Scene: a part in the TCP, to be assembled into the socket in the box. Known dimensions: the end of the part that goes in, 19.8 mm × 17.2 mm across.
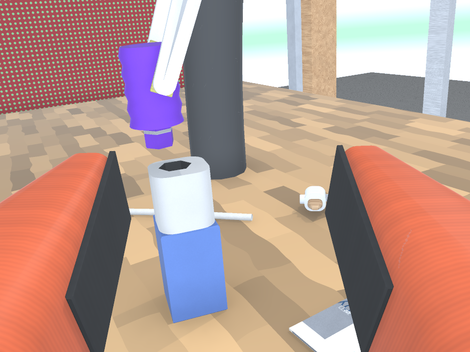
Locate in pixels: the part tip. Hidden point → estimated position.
(160, 144)
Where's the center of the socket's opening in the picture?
(175, 165)
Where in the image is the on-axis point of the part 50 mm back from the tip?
(149, 67)
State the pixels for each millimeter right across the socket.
1.6
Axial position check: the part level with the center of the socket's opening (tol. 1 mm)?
no
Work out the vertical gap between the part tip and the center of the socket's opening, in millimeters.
12.4 mm
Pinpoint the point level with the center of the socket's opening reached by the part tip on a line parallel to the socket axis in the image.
(162, 162)
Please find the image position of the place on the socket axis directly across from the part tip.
(172, 147)
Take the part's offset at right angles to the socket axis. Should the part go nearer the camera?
Yes
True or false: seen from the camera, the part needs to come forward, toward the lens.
True
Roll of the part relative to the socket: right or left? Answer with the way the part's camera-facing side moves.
right
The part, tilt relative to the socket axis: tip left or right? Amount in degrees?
0°
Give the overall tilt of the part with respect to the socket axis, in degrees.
2°
